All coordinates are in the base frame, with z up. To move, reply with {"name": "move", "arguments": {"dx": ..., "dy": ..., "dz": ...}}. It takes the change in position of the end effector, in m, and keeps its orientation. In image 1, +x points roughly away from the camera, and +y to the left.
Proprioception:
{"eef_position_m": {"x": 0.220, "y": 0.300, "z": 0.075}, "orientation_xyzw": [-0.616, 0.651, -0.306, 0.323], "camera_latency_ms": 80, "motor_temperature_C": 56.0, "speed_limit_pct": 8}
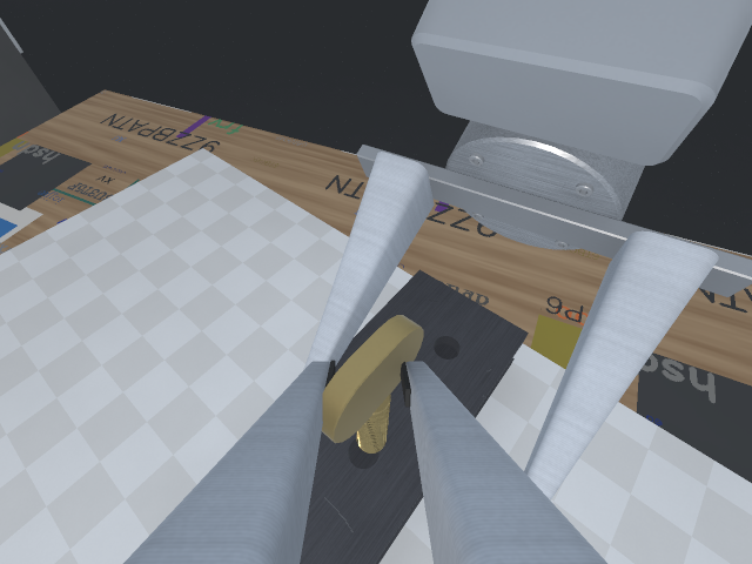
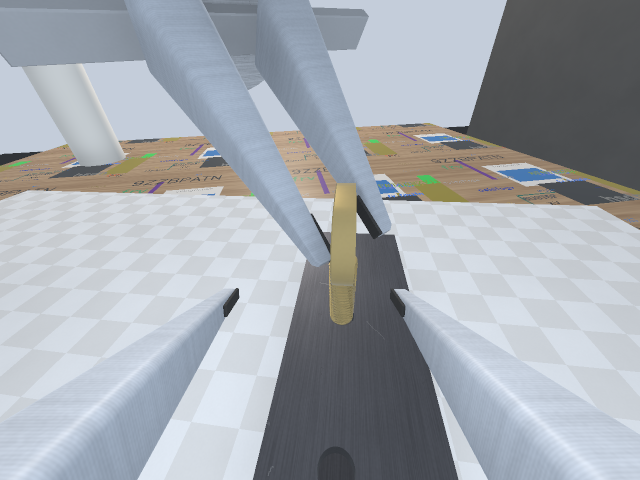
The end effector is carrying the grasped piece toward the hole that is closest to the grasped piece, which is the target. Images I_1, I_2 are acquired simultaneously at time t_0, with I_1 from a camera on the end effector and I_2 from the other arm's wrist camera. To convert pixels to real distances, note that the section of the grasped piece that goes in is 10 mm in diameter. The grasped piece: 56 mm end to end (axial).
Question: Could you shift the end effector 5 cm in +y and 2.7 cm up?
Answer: {"name": "move", "arguments": {"dx": 0.000, "dy": 0.050, "dz": 0.027}}
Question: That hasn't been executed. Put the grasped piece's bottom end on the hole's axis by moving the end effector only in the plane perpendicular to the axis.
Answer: {"name": "move", "arguments": {"dx": -0.003, "dy": 0.003, "dz": 0.000}}
